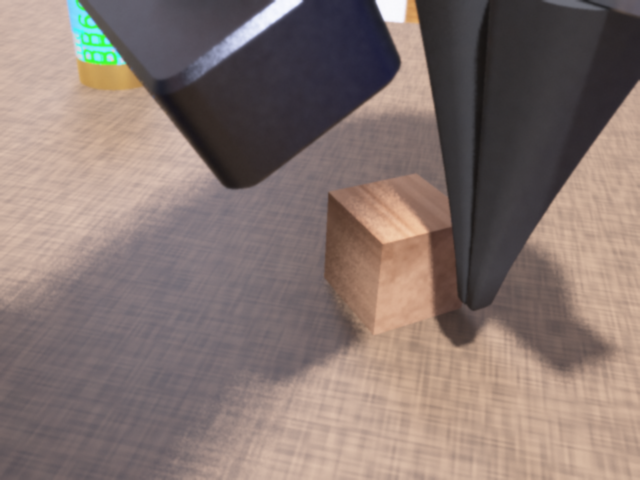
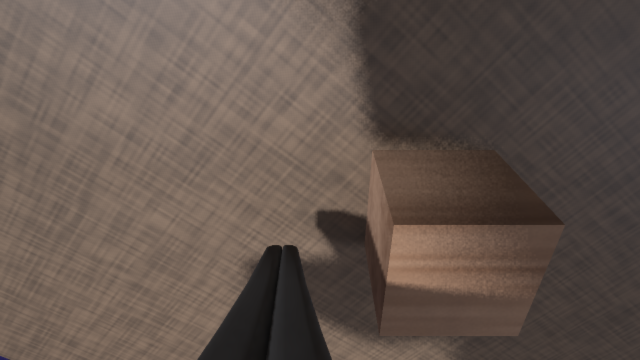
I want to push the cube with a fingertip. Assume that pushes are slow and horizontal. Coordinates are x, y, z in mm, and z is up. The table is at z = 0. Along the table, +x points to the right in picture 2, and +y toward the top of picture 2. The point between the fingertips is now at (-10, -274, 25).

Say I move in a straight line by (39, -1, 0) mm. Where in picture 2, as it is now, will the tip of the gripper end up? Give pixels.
(439, 256)

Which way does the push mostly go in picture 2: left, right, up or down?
right

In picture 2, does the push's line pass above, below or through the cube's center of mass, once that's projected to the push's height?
Through it

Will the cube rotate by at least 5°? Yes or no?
No
